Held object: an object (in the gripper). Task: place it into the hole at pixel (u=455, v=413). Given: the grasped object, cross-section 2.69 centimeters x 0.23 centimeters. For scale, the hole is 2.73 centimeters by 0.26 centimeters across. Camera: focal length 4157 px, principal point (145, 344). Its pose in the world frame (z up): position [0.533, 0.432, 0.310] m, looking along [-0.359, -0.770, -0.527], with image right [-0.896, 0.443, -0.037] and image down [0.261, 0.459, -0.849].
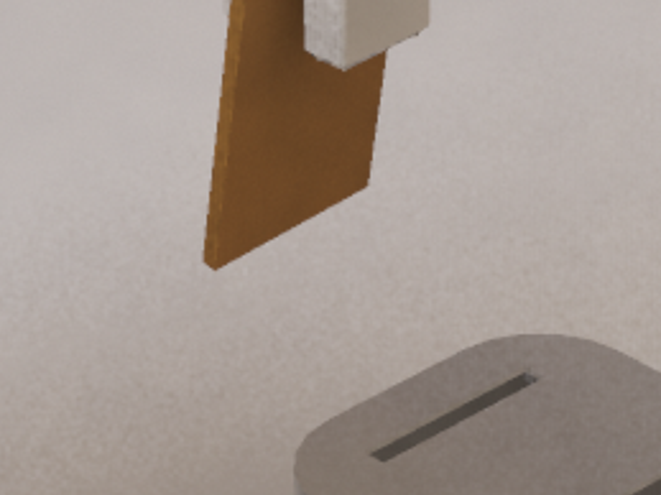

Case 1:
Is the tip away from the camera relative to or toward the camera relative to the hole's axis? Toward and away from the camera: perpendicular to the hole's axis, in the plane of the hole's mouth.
Away

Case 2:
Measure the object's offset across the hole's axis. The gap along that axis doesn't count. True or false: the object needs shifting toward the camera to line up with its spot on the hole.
True

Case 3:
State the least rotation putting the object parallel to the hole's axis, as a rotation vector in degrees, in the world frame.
[11, 2, 0]

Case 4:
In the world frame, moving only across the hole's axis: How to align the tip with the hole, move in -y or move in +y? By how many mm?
19.6 mm +y

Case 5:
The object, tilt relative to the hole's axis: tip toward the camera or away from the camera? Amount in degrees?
9° away

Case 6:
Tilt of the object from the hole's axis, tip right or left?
Left

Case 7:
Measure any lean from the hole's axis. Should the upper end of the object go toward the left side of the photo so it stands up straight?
Yes

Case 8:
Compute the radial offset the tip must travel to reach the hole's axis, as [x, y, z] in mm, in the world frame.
[-13.0, 19.6, 0.0]

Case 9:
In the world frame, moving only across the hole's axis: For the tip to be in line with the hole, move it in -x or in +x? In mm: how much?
13.0 mm -x

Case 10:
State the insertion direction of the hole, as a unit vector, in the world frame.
[0.00, 0.00, -1.00]

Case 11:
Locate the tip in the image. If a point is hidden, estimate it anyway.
(286, 225)

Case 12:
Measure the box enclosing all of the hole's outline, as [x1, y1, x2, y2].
[368, 369, 539, 460]

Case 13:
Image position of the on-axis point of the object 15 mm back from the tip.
(298, 129)

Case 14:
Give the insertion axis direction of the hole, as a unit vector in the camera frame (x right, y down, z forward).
[0.04, 0.85, 0.53]

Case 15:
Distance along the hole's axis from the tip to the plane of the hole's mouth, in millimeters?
21.1 mm

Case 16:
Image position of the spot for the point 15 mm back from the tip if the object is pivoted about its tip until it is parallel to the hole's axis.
(283, 119)

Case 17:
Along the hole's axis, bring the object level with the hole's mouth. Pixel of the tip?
(289, 368)

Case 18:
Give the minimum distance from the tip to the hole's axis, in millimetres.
23.5
